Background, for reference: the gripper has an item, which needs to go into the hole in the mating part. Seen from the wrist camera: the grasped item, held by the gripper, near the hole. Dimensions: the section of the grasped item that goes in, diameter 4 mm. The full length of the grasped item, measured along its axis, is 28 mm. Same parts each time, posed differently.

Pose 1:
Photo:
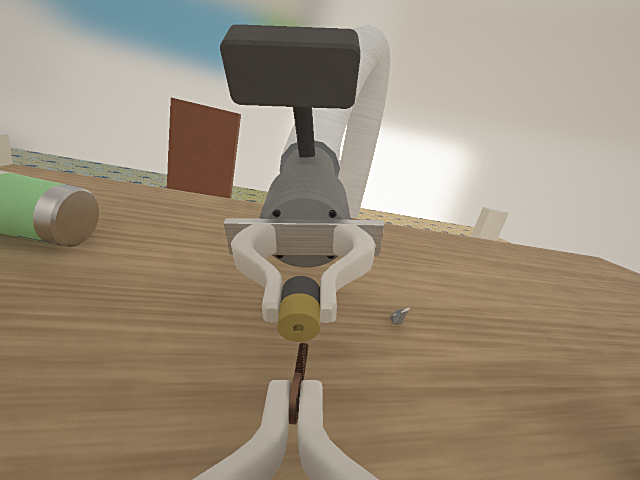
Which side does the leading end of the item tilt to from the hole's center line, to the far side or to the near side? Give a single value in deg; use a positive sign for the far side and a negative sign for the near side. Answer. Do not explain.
-5
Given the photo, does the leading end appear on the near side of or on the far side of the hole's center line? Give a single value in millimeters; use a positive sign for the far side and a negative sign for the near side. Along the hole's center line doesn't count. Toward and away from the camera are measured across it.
-0.3
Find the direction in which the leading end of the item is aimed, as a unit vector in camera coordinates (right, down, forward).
[0.09, -0.62, 0.78]
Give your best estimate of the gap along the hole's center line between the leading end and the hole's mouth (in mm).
8.6 mm

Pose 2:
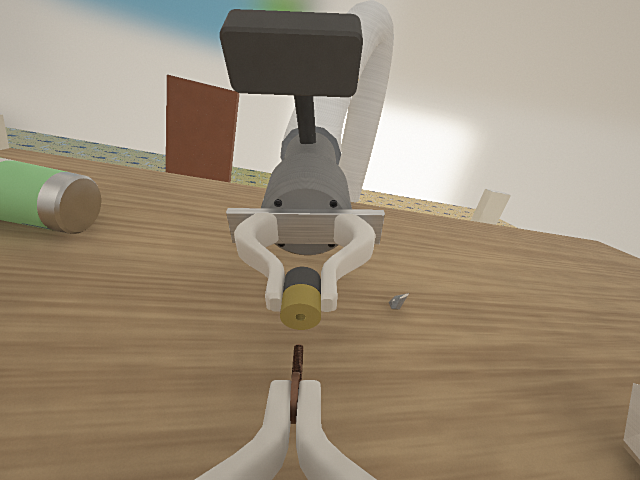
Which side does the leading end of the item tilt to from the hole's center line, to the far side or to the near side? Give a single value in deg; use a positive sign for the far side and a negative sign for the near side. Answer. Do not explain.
4
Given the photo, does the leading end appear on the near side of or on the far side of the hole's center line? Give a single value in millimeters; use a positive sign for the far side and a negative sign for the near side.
0.1
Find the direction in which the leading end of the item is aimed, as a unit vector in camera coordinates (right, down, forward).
[0.00, -0.55, 0.83]
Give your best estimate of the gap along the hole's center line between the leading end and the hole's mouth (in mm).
14.7 mm

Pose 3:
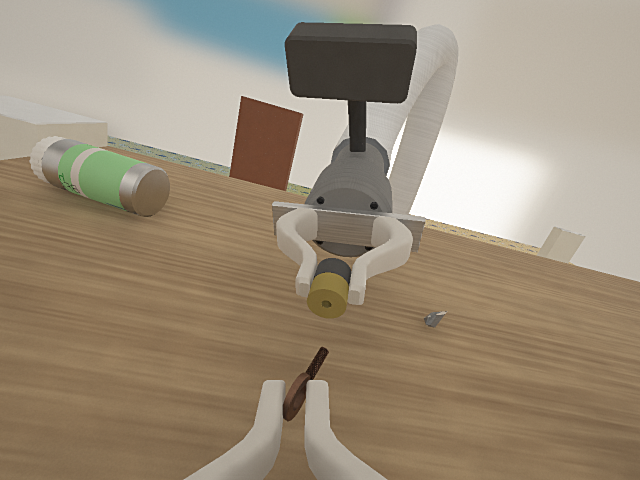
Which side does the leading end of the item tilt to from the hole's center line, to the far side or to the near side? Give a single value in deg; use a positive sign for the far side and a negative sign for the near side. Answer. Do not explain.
-7
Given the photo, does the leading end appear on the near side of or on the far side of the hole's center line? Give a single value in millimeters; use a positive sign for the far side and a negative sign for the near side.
2.2
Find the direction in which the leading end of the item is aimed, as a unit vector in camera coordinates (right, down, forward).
[0.49, -0.54, 0.68]
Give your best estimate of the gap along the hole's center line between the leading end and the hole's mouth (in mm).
22.0 mm

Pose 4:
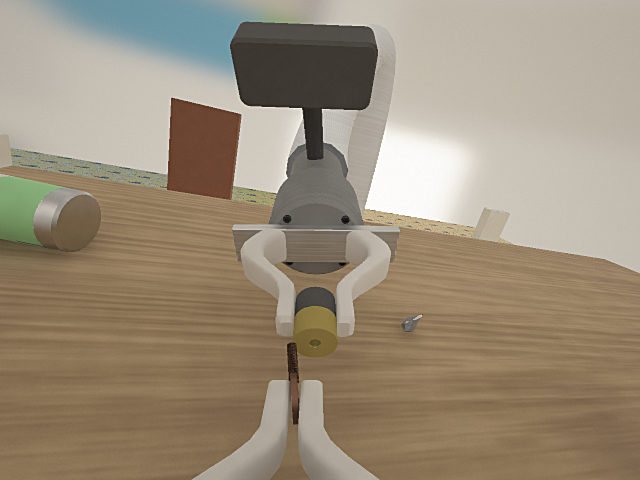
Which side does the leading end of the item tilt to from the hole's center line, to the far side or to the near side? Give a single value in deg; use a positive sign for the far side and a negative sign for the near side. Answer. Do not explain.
-6
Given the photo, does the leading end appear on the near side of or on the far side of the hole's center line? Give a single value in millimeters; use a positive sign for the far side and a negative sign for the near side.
0.6
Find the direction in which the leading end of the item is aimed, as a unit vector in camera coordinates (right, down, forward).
[-0.13, -0.64, 0.76]
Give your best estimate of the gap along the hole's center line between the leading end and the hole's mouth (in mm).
0.5 mm
